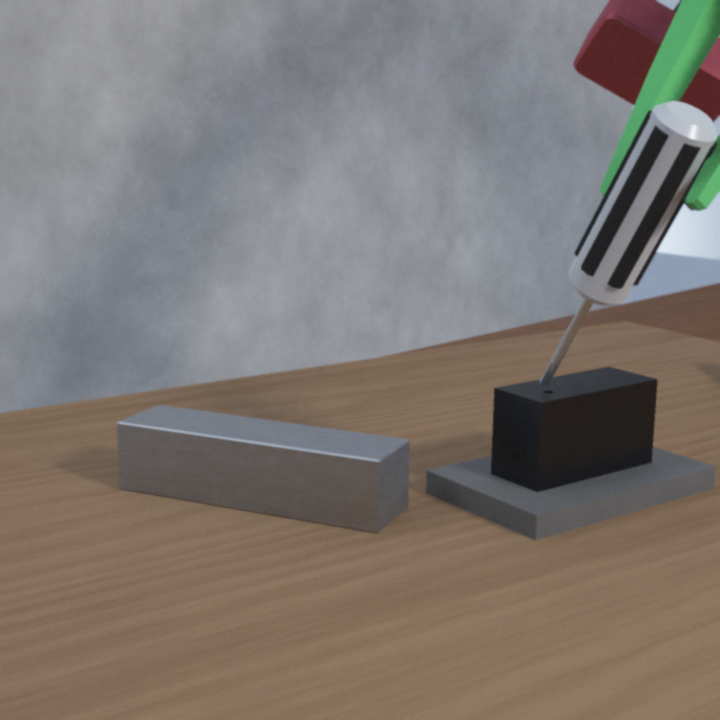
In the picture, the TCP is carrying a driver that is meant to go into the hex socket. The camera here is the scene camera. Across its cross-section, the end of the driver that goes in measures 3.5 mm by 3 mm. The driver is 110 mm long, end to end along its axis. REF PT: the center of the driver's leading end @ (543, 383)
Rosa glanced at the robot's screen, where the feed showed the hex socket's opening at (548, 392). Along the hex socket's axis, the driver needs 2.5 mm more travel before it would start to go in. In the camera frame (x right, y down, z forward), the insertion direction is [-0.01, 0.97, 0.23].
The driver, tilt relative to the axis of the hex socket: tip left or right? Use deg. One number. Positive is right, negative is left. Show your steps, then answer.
Tip at (543, 383)
50 mm back along its center line: (604, 271)
If it were straight, that would be at (550, 242)
The difference has a component of 54.5 px right
At about 3.02 px/mm, that's 54.5 / 3.02 = 18.0 mm
Its tail end leans asin(18.0 / 50) = 21° that way, so its tip points left
Answer: -21

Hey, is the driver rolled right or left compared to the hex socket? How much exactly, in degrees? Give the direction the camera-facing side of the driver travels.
Can't tell exactly from this view: probably between 44 degrees left and 2 degrees right. I'd look again from closer, or from another side.

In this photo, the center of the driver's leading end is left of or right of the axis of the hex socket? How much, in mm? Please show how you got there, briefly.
Tip at (543, 383), hex socket at (548, 392)
Gap along the axis ≈ 2.5 mm
Pushed straight in, it lands at (543, 390)
Its miss has a component of 5.4 px left
Scale that way ≈ 2.87 px/mm
Offset = 5.4 / 2.87 = 1.9 mm
Answer: 1.9 mm left

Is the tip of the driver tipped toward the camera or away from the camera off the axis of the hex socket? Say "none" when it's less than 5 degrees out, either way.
away

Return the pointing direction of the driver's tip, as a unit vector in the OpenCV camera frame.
[-0.31, 0.75, 0.58]

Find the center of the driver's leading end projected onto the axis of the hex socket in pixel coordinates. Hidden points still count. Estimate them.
(548, 385)
